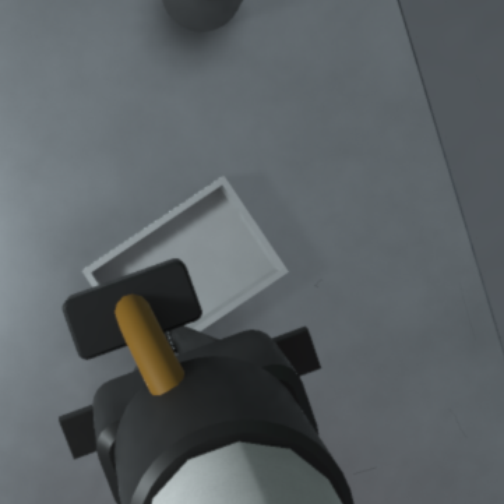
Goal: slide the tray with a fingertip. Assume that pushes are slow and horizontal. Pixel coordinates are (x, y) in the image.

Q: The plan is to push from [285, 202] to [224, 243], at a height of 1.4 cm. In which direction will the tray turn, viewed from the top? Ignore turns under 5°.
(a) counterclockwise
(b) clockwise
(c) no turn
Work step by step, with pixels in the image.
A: In the image, it goes mostly left.
The center of mass is at [183, 270].
The push's line passes through the center of mass.
Pushing left, through the center of mass, slides it with almost no turn.
Answer: c
